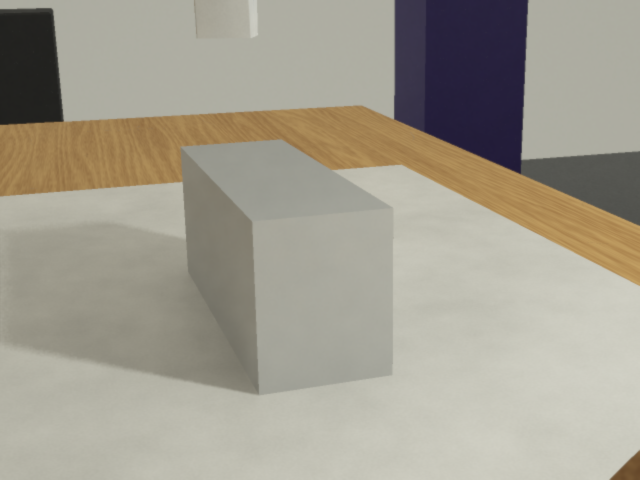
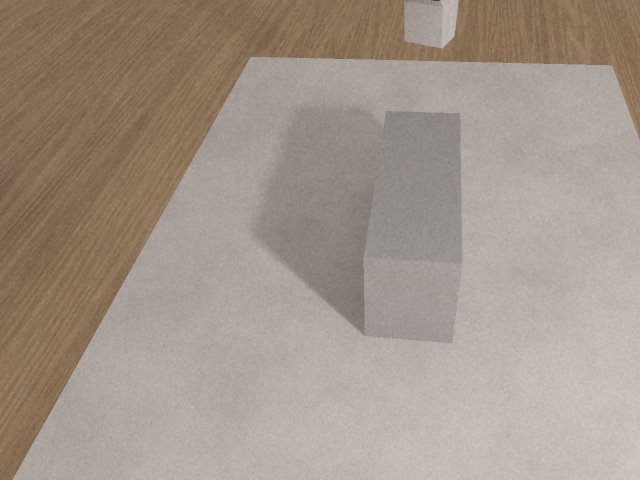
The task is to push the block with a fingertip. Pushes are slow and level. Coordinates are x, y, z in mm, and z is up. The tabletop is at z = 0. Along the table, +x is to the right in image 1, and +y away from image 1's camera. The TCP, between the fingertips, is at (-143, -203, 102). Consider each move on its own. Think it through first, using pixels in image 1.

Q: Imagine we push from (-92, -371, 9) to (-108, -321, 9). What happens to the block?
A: Center of mass: (272, 245)
Path: (367, 407) to (312, 340)
The line of the push goes through the center of mass.
That leaves almost no lever to turn it.
Answer: It slides along with almost no turn.

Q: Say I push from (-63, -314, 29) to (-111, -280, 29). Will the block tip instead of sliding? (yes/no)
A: Center of mass: (272, 245)
Path: (445, 276) to (302, 249)
The push is 29 mm up, and the edge of the base is 26 mm past the center of mass.
Tipping takes table friction over about 0.9, and most tables have less.
Answer: no

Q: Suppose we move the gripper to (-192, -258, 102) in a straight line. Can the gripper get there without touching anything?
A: Path of the gripper's tip: (227, 36) to (82, 48)
Height above the table: 102 mm to 102 mm
Nothing is in the way.
Answer: Yes.

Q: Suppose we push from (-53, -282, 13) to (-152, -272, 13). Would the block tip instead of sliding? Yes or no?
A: Center of mass: (272, 245)
Path: (458, 288) to (198, 283)
The push is 13 mm up, and the edge of the base is 26 mm past the center of mass.
Tipping takes table friction over about 2.0, and most tables have less.
Answer: No
